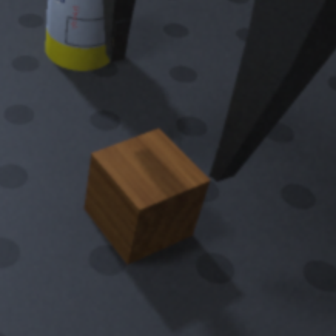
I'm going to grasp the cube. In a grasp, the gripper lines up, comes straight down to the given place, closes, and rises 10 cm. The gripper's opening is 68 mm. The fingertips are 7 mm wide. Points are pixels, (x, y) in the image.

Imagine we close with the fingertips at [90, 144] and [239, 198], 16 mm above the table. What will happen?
It slips out as the fingers close.
